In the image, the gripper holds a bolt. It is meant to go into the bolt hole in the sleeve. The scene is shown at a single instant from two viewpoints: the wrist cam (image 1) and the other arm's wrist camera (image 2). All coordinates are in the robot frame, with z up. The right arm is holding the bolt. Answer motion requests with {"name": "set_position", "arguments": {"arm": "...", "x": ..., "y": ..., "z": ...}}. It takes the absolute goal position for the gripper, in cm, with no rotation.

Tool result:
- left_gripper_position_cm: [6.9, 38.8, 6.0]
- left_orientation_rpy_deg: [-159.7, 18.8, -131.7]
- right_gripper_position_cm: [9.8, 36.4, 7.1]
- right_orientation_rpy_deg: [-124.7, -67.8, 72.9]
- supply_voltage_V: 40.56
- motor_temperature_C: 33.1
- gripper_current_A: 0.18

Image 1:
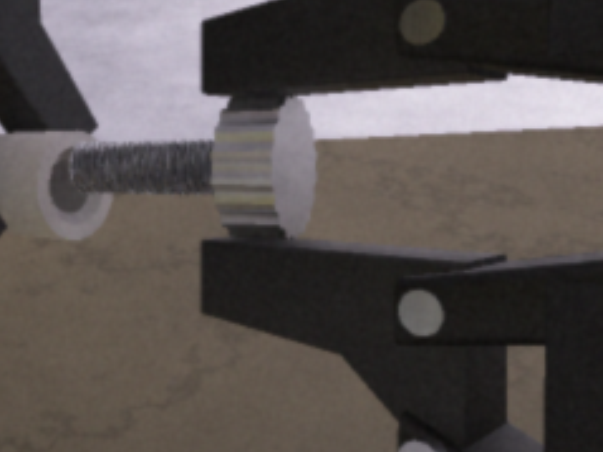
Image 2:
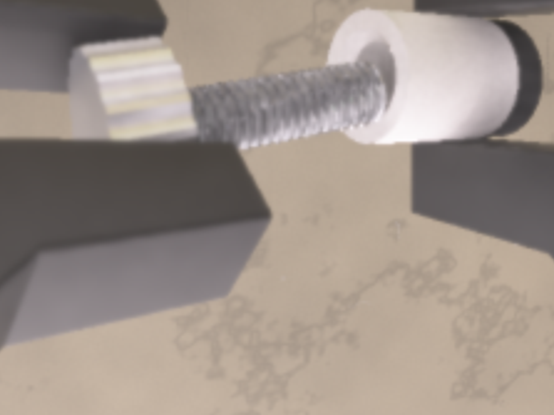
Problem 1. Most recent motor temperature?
33.1 C
